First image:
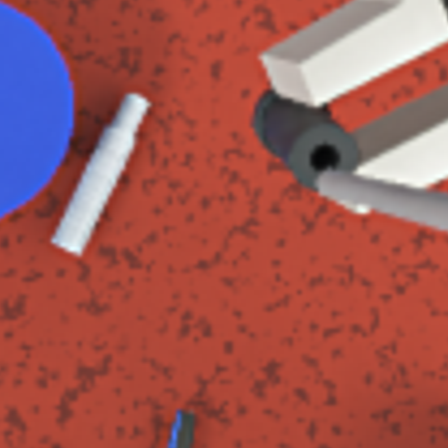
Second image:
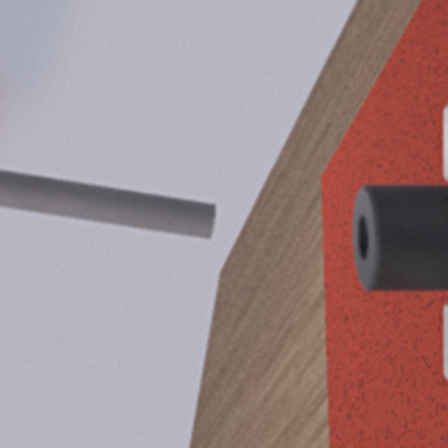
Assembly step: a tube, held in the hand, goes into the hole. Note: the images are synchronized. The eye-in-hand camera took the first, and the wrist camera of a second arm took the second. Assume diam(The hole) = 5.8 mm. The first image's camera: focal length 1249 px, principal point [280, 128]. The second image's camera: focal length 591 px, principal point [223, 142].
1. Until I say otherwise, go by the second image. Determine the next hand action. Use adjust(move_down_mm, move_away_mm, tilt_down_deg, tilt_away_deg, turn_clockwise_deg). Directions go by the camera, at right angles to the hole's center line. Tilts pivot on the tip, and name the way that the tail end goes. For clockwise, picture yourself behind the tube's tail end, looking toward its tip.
adjust(2.0, -2.3, 9, 7, 0)
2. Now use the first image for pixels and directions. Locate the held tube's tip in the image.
[330, 182]
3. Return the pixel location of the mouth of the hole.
[324, 158]
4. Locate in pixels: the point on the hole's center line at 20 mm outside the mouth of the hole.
[348, 186]
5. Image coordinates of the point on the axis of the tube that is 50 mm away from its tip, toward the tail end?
[419, 205]
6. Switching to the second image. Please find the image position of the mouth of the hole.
[362, 237]
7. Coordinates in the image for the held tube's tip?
[212, 221]
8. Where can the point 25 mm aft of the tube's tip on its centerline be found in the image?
[19, 191]
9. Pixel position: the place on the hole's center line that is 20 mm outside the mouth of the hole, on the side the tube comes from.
[205, 237]
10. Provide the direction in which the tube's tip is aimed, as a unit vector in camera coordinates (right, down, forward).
[0.98, 0.17, 0.10]
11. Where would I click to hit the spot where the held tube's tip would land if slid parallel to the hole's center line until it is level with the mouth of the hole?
[358, 221]
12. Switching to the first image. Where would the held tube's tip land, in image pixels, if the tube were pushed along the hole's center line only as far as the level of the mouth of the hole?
[308, 156]
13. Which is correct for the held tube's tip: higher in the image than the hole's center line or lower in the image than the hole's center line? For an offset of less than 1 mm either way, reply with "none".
none
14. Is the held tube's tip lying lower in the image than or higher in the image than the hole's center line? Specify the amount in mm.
higher, 0.5 mm
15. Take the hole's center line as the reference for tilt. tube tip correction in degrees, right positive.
1.9
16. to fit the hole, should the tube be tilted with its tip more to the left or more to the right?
right
